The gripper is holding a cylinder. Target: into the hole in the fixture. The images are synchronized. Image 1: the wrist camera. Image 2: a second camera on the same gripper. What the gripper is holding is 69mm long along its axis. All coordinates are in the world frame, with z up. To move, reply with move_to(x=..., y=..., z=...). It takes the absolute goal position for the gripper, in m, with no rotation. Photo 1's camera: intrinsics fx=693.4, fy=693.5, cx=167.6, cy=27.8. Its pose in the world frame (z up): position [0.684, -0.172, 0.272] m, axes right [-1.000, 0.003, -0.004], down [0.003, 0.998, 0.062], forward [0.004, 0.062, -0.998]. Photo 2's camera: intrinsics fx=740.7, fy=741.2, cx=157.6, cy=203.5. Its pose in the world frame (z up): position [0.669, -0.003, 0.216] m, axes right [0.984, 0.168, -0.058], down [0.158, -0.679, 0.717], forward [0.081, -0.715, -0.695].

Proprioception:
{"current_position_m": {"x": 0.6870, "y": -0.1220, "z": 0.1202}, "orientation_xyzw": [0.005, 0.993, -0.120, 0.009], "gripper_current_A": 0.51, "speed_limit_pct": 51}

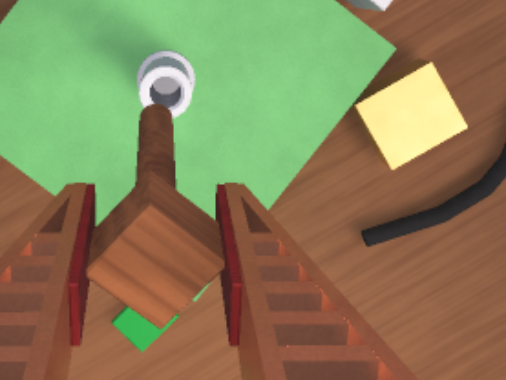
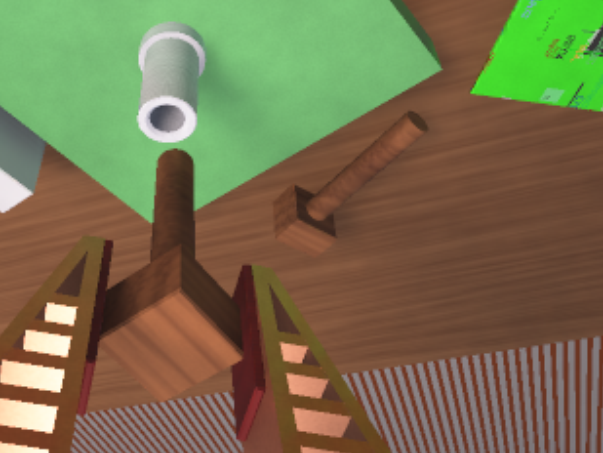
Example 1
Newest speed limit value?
51%
